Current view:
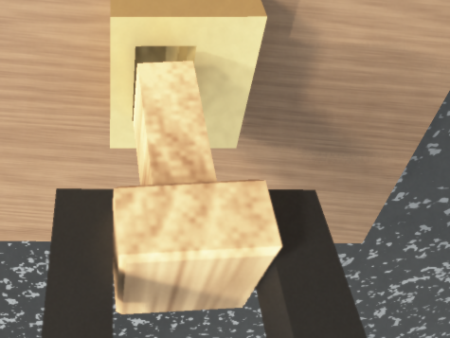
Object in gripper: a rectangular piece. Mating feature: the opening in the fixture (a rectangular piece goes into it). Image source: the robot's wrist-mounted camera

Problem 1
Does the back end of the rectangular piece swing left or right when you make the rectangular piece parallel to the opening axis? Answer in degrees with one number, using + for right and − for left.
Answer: -2

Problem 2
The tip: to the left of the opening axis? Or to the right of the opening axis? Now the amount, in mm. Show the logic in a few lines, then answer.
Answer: Tip at (161, 93), opening at (162, 86)
Gap along the axis ≈ 2.4 mm
Pushed straight in, it lands at (160, 87)
Its miss has a component of 1.9 px left
Scale that way ≈ 4.65 px/mm
Offset = 1.9 / 4.65 = 0.4 mm
=> 0.4 mm left

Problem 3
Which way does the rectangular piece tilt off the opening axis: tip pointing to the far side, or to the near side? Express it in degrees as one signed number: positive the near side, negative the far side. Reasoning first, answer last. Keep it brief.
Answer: If it were straight, the rectangular piece would be seen about 36° from end-on
It's seen about 48° from end-on
Its back end leans 48 - 36 = 12° to the far side, so its tip points to the near side
=> 12

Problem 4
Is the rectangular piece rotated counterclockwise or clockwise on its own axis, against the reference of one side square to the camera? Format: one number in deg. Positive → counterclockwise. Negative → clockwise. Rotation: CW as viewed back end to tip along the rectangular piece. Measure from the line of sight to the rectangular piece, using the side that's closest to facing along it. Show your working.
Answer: Across its tip, its midline runs from (135, 94) to (187, 92)
Square to the camera, that would run from (135, 98) to (187, 88)
So it's rolled about 11° clockwise
=> -11
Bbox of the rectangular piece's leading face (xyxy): [133, 60, 193, 122]
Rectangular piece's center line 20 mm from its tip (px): (172, 170)
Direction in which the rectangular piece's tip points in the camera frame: [-0.06, -0.87, 0.49]
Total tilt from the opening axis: 12 deg
